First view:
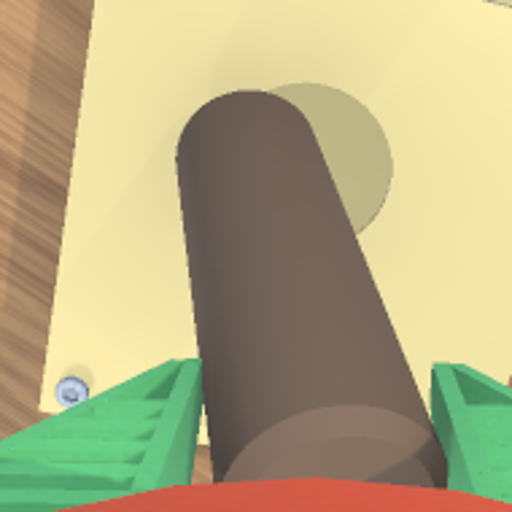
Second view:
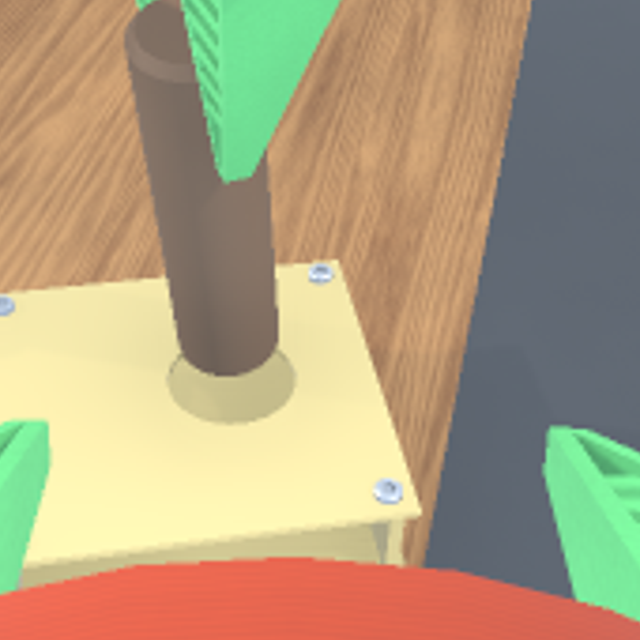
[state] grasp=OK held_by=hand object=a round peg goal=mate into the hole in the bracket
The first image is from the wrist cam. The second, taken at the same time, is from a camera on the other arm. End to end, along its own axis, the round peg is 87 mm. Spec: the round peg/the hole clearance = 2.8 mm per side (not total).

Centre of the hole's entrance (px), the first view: (305,170)
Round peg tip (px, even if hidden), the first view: (246,154)
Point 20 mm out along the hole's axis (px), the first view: (303,208)
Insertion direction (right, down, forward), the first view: [0.02, -0.44, 0.90]
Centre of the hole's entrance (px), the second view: (231,378)
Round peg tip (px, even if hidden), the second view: (229,340)
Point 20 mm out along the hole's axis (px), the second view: (230,309)
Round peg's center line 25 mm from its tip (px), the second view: (220,268)
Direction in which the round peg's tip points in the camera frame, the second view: [0.03, 0.53, 0.84]
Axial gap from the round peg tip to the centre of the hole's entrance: 2.3 mm
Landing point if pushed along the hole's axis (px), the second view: (229,348)
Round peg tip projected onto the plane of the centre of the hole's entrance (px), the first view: (247,150)

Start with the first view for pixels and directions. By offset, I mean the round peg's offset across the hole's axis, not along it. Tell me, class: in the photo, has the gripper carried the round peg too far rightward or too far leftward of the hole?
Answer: It has carried it too far leftward.

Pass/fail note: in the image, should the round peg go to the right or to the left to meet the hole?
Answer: To the right

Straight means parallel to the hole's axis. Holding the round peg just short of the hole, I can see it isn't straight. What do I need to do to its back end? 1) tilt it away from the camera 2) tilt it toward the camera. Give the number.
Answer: 2

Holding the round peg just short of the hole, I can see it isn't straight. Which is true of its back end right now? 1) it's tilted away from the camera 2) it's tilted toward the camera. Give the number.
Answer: 1

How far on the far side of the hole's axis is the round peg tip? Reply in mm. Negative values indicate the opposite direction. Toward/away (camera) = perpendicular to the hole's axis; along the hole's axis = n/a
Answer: -1.6
